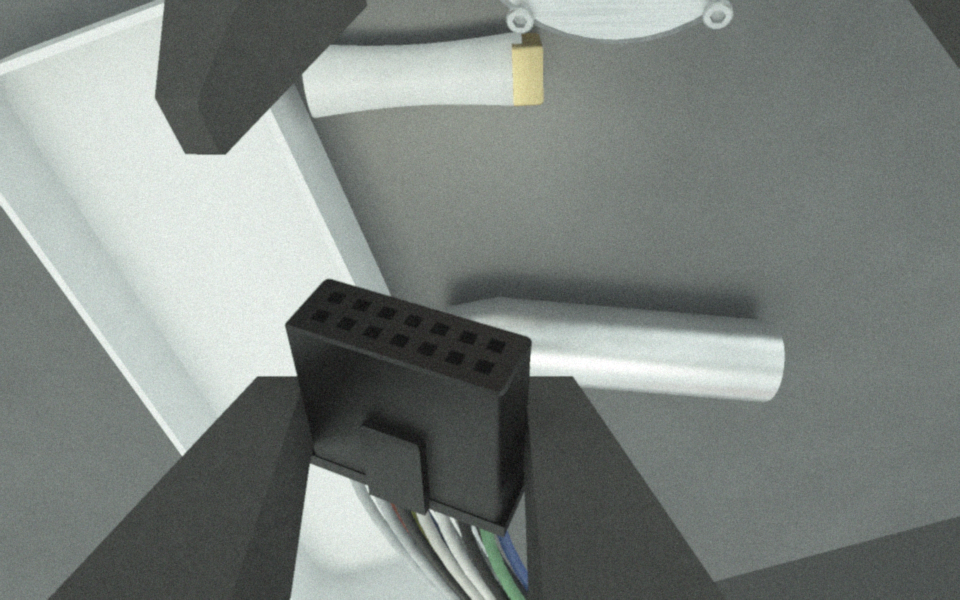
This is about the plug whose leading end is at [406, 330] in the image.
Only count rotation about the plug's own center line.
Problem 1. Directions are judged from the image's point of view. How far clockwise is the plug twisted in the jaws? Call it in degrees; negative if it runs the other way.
23

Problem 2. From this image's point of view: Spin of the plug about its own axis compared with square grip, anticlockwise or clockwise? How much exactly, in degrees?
clockwise, 23°
